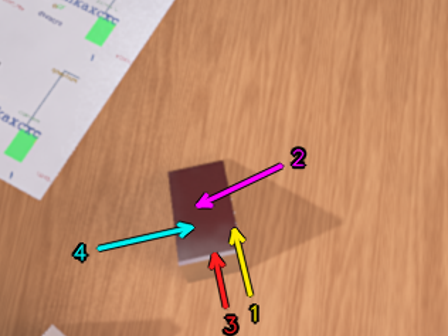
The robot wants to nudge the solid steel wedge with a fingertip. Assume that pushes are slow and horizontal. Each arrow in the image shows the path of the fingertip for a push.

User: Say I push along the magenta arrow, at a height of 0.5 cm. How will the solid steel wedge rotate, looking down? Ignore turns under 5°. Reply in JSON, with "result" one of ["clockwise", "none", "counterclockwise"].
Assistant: {"result": "counterclockwise"}

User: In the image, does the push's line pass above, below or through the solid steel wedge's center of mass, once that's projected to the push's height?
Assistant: Above it

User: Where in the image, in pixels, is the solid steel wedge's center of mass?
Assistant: [207, 229]

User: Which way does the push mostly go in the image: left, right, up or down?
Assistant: left

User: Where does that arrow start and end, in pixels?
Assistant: From [280, 166] to [198, 205]
